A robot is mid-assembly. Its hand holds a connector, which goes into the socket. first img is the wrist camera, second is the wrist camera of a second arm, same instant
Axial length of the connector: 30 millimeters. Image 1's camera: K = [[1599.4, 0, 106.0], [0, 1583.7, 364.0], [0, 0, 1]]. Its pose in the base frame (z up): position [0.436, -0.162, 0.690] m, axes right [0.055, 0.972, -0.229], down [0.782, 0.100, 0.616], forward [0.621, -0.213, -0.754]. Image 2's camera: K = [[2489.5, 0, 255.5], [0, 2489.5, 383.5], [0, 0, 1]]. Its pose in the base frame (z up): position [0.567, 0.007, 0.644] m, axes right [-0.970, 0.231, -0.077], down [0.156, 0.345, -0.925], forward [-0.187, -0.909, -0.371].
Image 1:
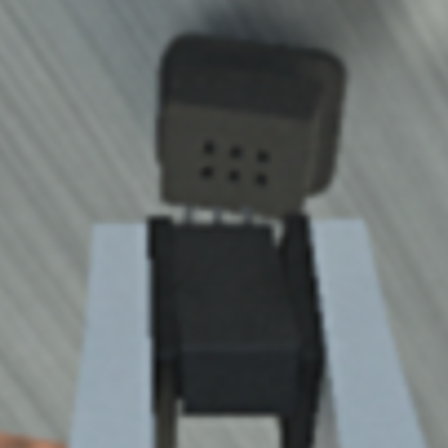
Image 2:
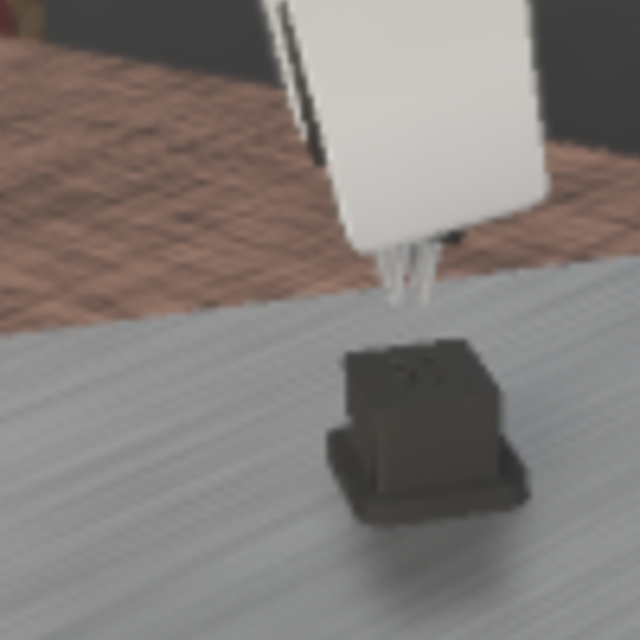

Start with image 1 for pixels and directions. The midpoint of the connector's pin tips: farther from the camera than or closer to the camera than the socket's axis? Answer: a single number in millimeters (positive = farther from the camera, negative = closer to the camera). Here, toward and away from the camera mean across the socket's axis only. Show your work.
Image 1: tip at (216, 222), socket at (233, 164)
Image 2: tip at (400, 285), socket at (420, 372)
Let g be the gap along the axis, d the offset away from image 1's camera, and s the offset to the right in image 1
s ≈ 0.1 mm
In image 1 it looks 5.4 mm out along the axis: 0.54 g + 0.84 d = 5.4
In image 2 it looks 7.5 mm out along the axis: 0.93 g - 0.37 s = 7.5
Solving: g = 8.1 mm, d = 1.2 mm
Final answer: 1.2

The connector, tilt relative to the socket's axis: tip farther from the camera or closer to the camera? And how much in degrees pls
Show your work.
Tip at (216, 222)
20 mm back along its center line: (230, 323)
If it were straight, that would be at (171, 359)
The difference has a component of 45.6 px closer to the camera
At about 9.78 px/mm, that's 45.6 / 9.78 = 4.7 mm
Its rear end leans asin(4.7 / 20) = 14° that way, so its tip points farther from the camera
Final answer: 14° farther

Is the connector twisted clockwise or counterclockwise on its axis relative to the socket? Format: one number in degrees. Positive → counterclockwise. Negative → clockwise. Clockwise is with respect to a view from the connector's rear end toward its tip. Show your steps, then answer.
Across its tip, its midline runs from (183, 223) to (248, 222)
Matched to the socket, that would run from (183, 221) to (248, 224)
So it's rolled about 3° counterclockwise
Final answer: 3

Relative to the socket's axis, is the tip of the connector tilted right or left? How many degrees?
10° left
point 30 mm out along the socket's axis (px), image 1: (168, 362)
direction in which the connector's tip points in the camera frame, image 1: [0.00, -0.47, 0.88]
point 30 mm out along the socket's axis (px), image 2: (400, 30)
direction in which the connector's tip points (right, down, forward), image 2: [-0.15, 0.83, 0.53]
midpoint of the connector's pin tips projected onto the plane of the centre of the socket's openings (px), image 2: (405, 373)
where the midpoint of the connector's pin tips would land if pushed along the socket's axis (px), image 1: (231, 175)
